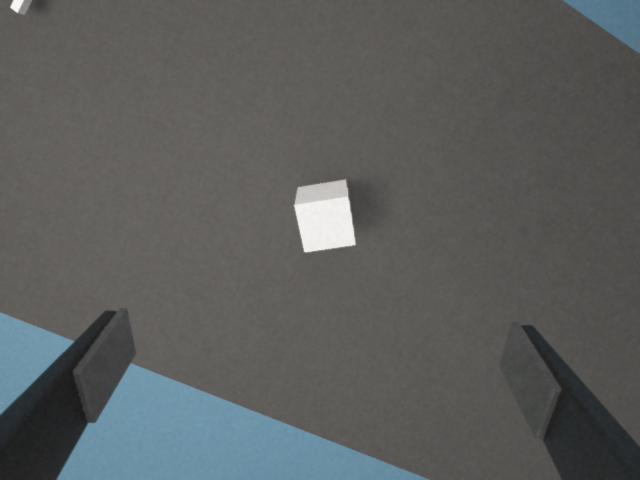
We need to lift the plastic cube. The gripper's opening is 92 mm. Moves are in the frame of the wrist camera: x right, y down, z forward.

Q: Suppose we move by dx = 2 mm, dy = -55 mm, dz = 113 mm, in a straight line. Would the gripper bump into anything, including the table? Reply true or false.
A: false
